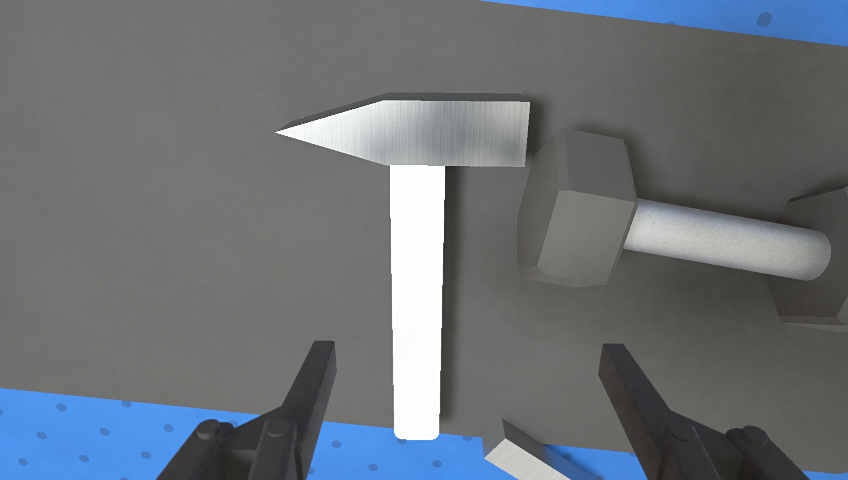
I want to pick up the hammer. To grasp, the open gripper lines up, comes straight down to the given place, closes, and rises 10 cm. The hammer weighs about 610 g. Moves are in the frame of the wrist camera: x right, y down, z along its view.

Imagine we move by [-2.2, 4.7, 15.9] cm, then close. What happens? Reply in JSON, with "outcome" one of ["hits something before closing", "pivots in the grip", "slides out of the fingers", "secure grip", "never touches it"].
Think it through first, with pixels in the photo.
Open fingertips: [344, 376] and [471, 378]
Their height above the table: 0.7 cm
Way in: clear.
The fingers overlap it by 1.4 cm from their tips.
Width at the pads: 2.5 cm
Once gripped, the pads press on it head-on.
Weight: about 610 g
Center of mass: [425, 146], 13.9 cm horizontally from the middle of where it's gripped
That's more twist than the pads can resist.
Answer: {"outcome": "pivots in the grip"}
